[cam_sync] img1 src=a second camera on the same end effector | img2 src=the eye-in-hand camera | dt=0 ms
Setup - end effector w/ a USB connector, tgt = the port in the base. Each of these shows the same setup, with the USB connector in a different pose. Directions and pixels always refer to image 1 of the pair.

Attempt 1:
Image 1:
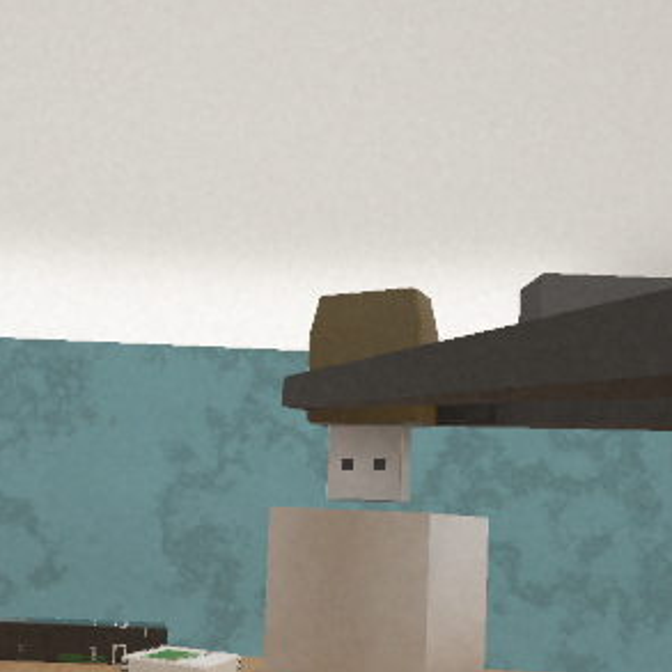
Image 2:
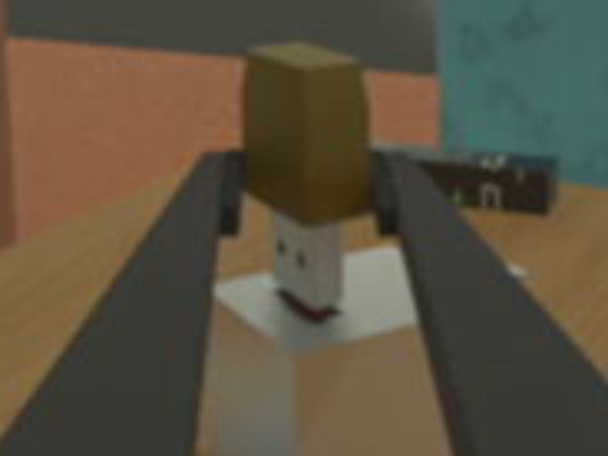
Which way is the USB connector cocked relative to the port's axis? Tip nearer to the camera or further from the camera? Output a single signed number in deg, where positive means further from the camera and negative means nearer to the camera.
0
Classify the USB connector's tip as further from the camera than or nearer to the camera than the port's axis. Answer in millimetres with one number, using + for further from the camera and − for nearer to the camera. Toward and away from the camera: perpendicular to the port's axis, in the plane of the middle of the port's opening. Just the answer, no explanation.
0.0
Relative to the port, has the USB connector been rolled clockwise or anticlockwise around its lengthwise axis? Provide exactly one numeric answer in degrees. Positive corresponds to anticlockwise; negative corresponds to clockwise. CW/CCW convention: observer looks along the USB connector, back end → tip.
0

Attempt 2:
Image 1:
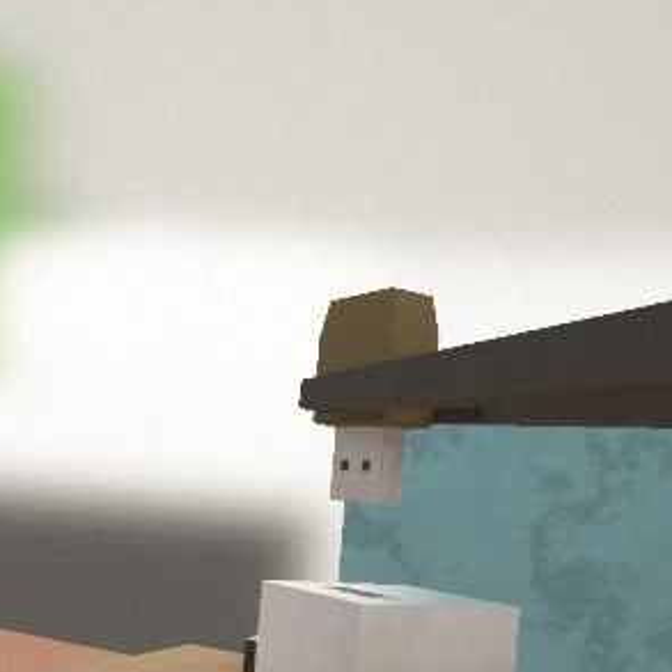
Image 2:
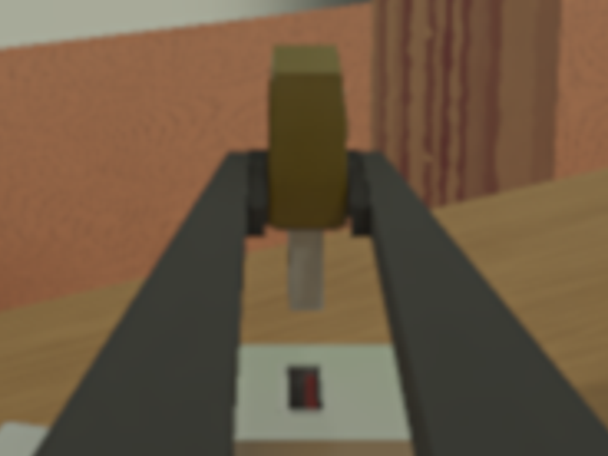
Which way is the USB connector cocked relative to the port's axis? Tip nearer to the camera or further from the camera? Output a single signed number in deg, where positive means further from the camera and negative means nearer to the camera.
0
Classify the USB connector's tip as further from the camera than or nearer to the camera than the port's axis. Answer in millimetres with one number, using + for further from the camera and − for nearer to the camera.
0.0
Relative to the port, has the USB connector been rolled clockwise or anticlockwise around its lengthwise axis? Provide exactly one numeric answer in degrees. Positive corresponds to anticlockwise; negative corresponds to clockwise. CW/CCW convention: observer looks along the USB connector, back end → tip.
0
